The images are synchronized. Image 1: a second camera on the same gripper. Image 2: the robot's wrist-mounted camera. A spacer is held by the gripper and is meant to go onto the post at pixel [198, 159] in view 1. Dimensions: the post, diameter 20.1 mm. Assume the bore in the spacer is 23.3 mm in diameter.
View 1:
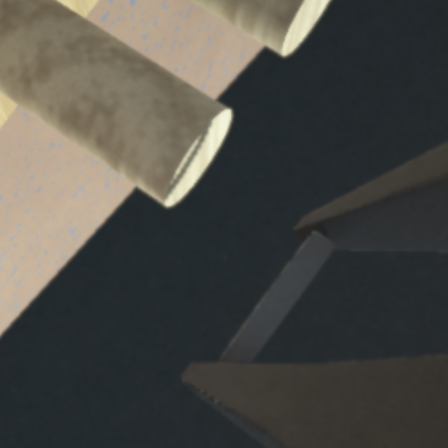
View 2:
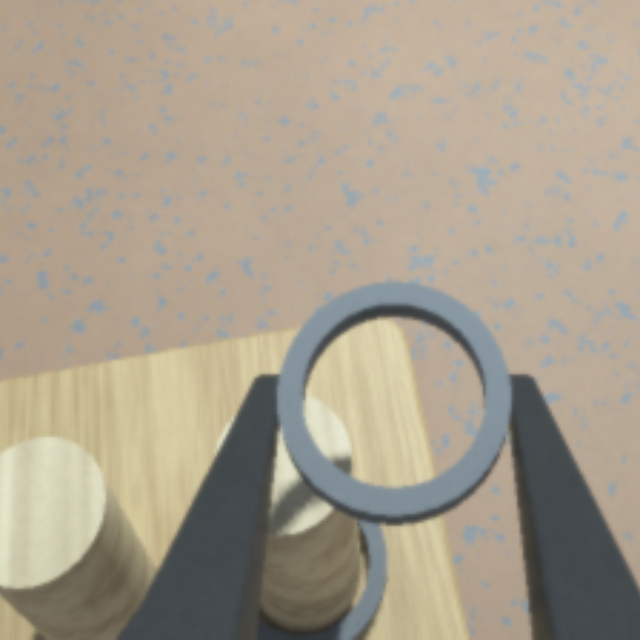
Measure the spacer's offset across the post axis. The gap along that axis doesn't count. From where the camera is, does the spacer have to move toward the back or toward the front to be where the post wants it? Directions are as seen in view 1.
back
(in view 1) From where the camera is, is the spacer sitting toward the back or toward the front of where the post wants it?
front
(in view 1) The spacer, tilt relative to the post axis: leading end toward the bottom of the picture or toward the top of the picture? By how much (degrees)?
0 degrees
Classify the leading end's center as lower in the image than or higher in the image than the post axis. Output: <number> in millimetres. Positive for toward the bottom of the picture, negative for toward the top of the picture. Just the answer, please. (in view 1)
15
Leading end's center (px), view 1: (260, 304)
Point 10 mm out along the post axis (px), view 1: (244, 189)
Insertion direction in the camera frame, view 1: [-0.78, -0.58, 0.22]
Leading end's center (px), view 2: (394, 403)
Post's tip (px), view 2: (282, 460)
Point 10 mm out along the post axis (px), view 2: (277, 436)
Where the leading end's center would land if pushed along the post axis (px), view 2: (394, 466)
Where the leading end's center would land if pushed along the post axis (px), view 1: (143, 223)
